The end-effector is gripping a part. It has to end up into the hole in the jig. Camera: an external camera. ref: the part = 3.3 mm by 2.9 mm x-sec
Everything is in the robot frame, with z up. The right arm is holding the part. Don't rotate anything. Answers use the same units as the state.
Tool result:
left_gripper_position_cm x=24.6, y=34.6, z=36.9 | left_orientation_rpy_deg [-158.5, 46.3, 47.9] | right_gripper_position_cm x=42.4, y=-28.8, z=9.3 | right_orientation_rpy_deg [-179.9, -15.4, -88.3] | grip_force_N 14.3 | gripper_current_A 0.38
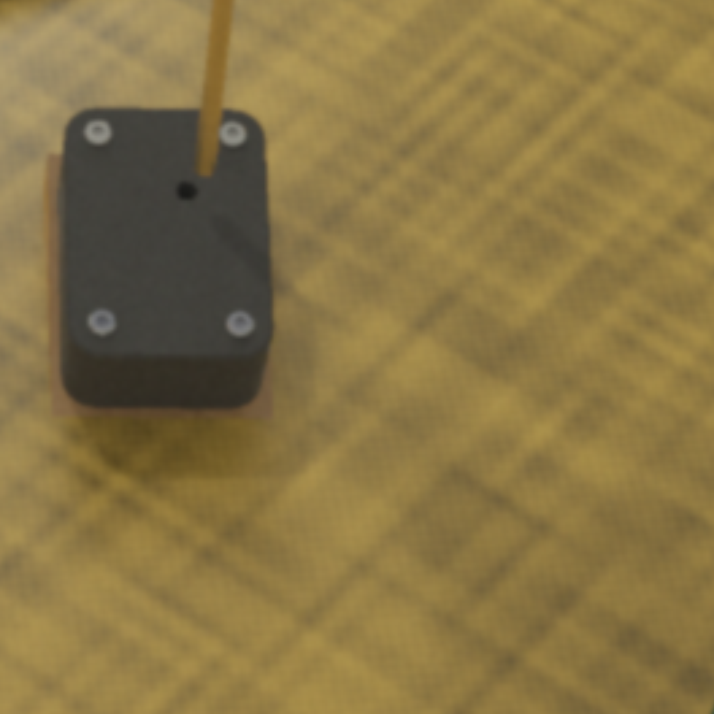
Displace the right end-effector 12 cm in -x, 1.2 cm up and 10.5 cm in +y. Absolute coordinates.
x=30.4, y=-18.3, z=10.5
